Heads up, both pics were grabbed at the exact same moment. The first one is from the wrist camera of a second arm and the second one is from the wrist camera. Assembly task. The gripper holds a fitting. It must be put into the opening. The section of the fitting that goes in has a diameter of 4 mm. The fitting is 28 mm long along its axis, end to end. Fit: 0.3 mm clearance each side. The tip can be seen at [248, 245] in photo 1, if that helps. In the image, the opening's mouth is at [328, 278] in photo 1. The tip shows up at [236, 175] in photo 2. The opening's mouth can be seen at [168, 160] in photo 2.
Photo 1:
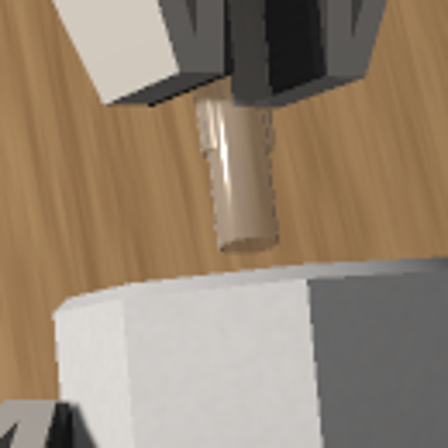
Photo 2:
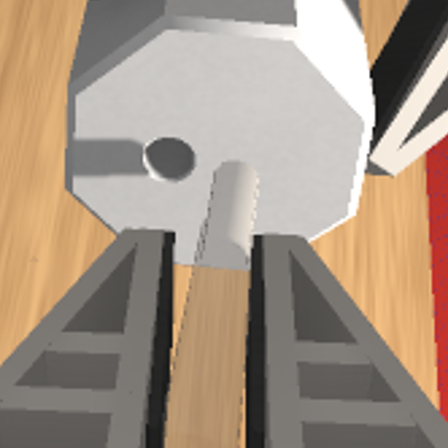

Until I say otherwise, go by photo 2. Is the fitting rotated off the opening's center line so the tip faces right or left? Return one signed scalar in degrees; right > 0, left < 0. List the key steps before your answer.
Tip at [236, 175]
20 mm back along its center line: [210, 361]
If it were straight, that would be at [234, 332]
The difference has a component of 21.5 px left
At about 13.16 px/mm, that's 21.5 / 13.16 = 1.6 mm
Its tail end leans asin(1.6 / 20) = 5° that way, so its tip points right
Answer: 5
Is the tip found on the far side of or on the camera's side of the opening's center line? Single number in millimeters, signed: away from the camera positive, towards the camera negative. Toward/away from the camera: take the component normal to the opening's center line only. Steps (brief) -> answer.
Photo 2: tip at [236, 175], opening at [168, 160]
Photo 1: tip at [248, 245], opening at [328, 278]
Let g be the gap along the axis, d the offset away from photo 2's camera, and s the offset to the right in photo 2
s ≈ 6.2 mm
In photo 2 it looks 0.8 mm out along the axis: 0.58 g + 0.81 d - 0.04 s = 0.8
In photo 1 it looks 2.6 mm out along the axis: 1.0 g - 0.05 d + 0.03 s = 2.6
Solving: g = 2.4 mm, d = -0.4 mm
Answer: -0.4
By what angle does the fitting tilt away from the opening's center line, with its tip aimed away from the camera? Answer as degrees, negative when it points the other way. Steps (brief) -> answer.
If it were straight, the fitting would be seen about 36° from end-on
It's seen about 46° from end-on
Its tail end leans 46 - 36 = 10° away from the camera, so its tip points towards the camera
Answer: -10
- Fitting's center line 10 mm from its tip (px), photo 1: [233, 102]
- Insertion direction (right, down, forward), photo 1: [0.09, 0.99, -0.05]
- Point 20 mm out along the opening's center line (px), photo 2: [153, 310]
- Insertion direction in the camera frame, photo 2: [0.04, -0.56, 0.83]
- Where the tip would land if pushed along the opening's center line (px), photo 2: [236, 160]
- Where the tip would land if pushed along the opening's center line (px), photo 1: [251, 282]
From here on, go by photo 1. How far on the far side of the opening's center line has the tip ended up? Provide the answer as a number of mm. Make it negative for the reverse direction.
-3.6
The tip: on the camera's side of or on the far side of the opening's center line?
Camera's side
